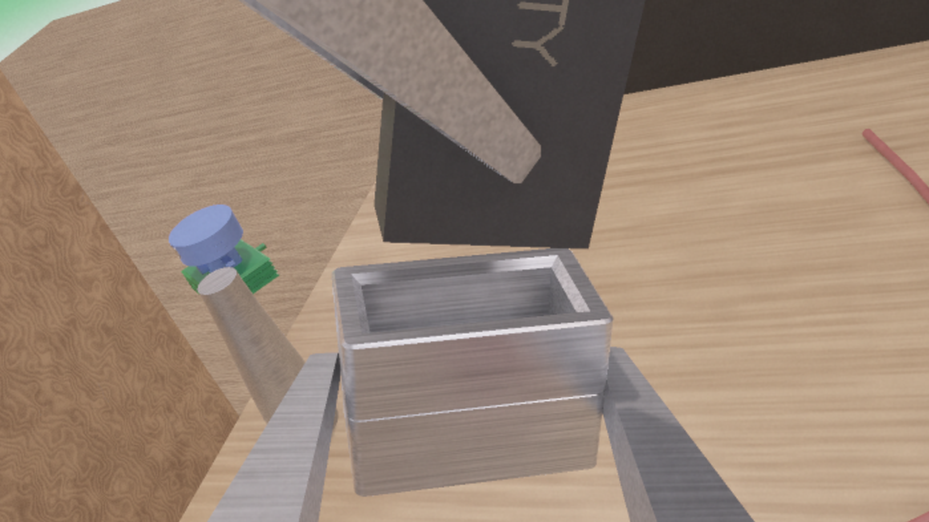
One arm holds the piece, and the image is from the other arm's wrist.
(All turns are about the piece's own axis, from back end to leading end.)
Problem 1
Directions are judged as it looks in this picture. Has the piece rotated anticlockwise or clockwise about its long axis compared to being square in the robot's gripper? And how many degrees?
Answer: 20° clockwise
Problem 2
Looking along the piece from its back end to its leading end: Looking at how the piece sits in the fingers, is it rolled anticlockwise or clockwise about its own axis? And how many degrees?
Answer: 20° clockwise
